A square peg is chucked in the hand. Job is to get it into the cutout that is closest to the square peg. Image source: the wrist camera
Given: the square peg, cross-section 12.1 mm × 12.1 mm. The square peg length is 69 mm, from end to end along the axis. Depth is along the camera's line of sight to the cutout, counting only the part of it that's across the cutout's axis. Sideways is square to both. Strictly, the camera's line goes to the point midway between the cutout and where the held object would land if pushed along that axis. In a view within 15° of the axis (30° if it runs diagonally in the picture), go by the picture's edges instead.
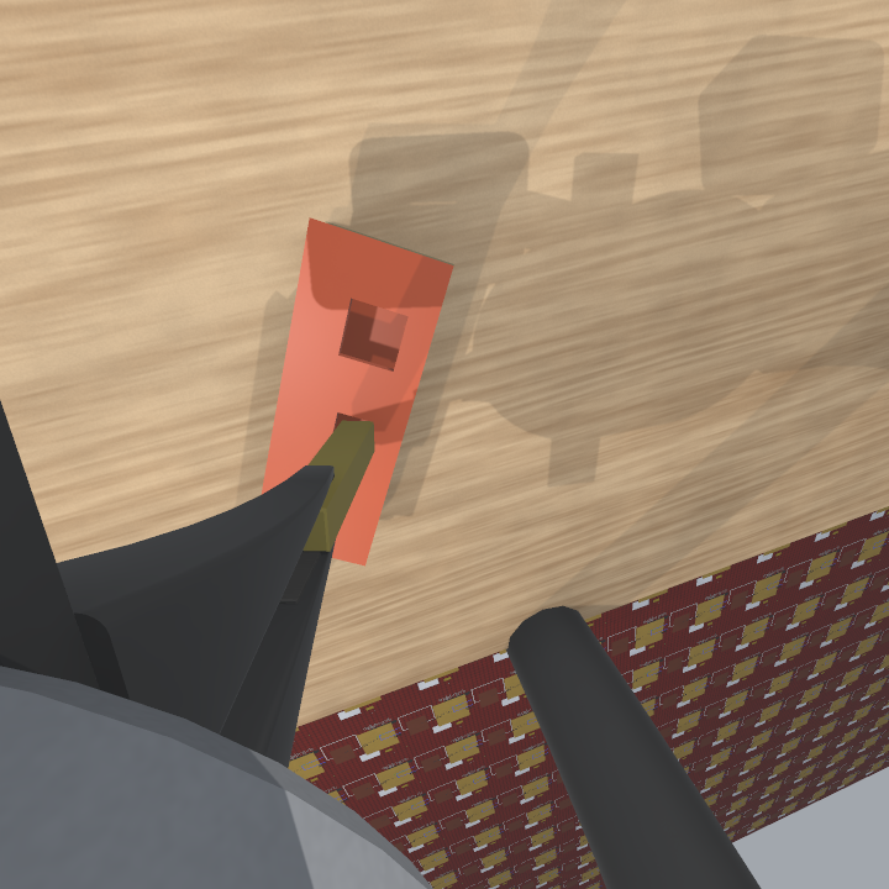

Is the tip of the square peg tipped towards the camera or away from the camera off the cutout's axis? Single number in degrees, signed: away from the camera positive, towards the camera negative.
1
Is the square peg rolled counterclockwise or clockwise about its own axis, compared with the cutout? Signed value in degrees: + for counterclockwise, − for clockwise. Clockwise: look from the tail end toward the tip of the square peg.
16
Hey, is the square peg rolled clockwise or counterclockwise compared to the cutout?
Counterclockwise
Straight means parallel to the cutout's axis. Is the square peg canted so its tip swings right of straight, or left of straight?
Right
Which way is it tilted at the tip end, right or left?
right
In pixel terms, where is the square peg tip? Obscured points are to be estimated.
(358, 435)
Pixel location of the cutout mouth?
(349, 430)
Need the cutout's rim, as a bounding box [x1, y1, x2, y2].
[331, 412, 368, 448]
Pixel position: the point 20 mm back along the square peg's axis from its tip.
(347, 454)
